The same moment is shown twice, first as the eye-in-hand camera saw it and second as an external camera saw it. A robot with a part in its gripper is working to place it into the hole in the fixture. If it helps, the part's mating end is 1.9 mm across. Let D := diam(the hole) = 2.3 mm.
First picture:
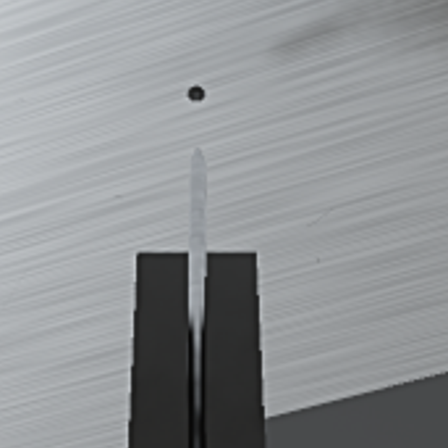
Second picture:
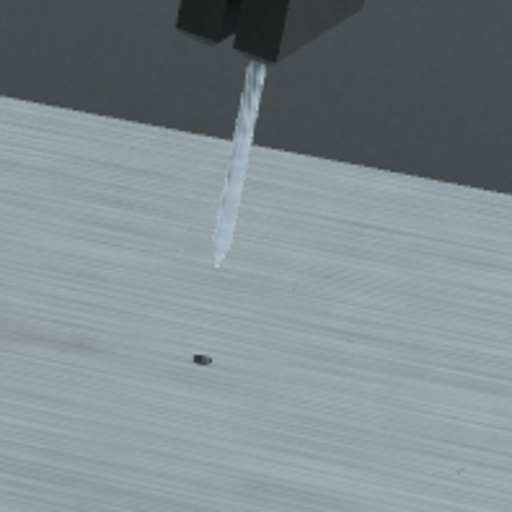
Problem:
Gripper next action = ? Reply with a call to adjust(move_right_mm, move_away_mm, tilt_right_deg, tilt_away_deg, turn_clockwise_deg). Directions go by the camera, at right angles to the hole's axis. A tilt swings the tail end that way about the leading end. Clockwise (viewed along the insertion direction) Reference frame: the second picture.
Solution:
adjust(0.4, 0.5, 0, 0, 0)
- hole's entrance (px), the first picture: (196, 94)
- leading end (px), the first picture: (197, 147)
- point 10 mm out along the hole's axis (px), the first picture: (196, 142)
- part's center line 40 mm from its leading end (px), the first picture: (196, 397)
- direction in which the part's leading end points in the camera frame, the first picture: [0.00, -0.67, 0.74]
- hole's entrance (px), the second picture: (202, 359)
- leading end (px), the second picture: (216, 267)
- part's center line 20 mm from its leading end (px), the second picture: (250, 100)
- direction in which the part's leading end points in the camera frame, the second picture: [-0.06, 0.82, 0.56]
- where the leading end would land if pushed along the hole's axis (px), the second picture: (198, 361)
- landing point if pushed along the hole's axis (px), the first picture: (197, 89)
